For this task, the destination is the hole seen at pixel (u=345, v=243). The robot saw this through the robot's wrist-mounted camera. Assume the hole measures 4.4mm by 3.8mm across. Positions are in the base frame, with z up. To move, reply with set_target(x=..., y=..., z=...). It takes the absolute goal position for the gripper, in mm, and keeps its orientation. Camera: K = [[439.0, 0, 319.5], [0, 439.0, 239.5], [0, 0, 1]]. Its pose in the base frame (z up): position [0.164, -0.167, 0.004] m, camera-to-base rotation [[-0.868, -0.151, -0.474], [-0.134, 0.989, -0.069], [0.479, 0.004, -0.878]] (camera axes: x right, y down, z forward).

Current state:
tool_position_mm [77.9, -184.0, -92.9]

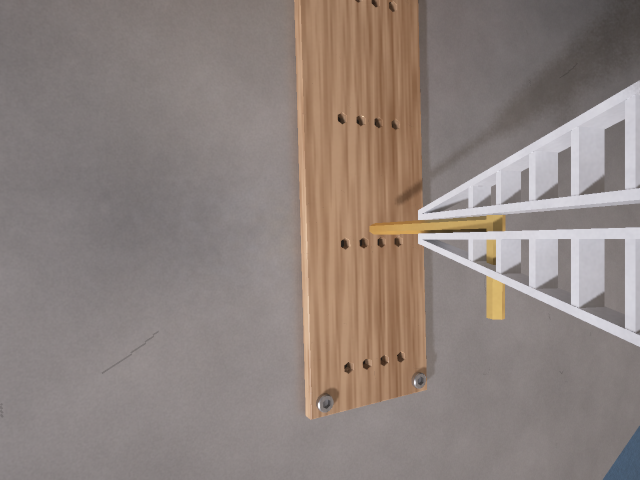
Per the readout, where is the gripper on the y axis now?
-184.0
